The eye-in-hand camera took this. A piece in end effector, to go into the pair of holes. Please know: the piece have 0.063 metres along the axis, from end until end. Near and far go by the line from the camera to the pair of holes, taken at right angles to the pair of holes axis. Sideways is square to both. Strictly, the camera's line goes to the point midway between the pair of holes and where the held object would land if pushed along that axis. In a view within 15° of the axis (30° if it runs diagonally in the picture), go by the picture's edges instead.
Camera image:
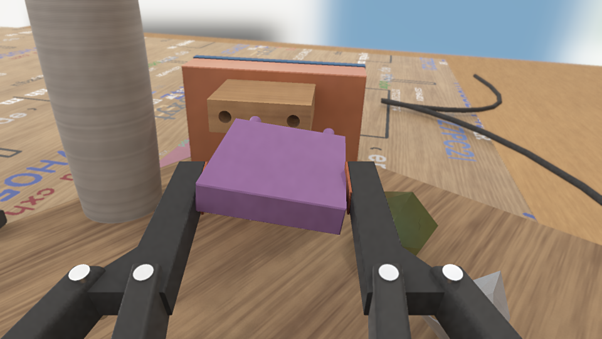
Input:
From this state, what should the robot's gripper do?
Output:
Swing the piece's back end 2° to the near side, pivoting on its tip. Roll it 6° counterclockwise, as seen from its back end. Move the piece 15 mm left and 7 mm to the far side. Then push it straight in.

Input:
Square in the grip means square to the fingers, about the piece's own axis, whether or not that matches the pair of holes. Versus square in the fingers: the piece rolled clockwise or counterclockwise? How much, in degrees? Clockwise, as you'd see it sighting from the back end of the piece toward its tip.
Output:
8° clockwise
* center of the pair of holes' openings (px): [258, 119]
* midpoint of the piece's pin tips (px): [292, 126]
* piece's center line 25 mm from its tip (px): [284, 152]
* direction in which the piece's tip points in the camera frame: [0.09, -0.49, 0.87]
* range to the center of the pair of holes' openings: 18.5 cm
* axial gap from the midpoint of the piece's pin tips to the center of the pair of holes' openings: 11 mm
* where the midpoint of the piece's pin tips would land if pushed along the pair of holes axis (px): [294, 118]
